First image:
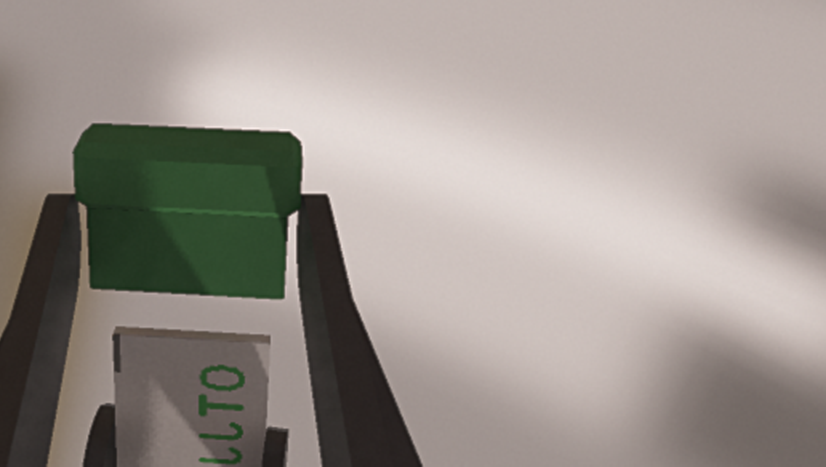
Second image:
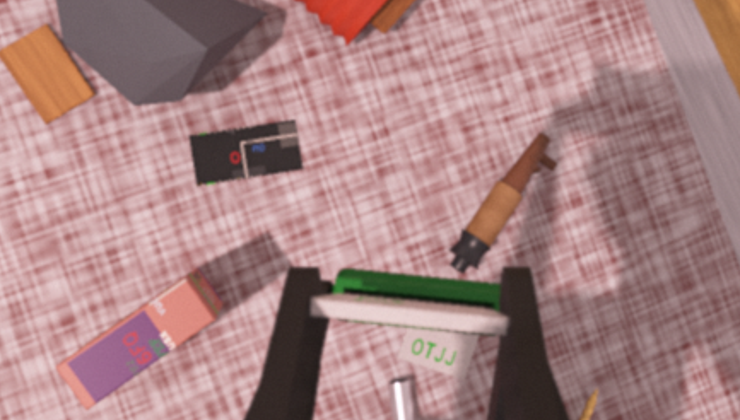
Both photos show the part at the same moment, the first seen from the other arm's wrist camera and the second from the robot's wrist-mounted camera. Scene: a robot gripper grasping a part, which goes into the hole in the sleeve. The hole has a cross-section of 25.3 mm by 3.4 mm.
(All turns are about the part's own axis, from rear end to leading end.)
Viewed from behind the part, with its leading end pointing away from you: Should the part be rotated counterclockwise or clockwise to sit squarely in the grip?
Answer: counterclockwise

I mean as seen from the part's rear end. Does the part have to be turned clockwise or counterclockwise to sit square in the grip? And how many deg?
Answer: counterclockwise, 6°
